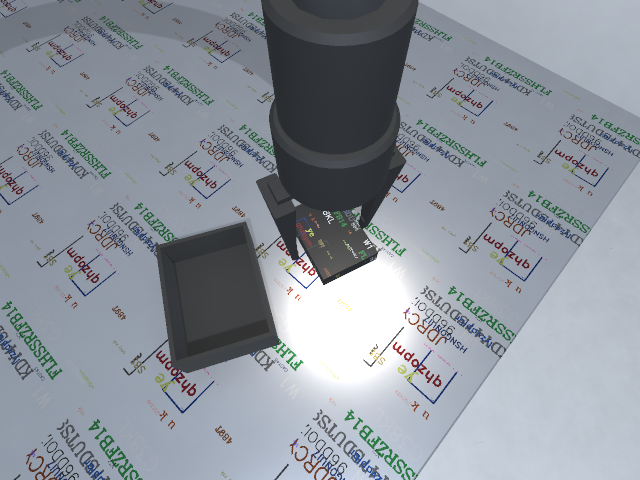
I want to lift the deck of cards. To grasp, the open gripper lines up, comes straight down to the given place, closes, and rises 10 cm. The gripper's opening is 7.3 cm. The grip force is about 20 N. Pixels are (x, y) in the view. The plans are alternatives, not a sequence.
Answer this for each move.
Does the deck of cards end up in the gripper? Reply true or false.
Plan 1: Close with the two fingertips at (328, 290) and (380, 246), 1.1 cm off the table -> false
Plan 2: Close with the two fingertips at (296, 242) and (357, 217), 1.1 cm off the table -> true
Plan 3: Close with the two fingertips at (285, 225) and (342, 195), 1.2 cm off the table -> true
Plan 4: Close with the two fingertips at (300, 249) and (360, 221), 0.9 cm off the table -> true
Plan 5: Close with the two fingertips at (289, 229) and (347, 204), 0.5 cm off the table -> true
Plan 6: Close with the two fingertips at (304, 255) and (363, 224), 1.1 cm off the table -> true
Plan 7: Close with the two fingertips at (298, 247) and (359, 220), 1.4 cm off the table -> true
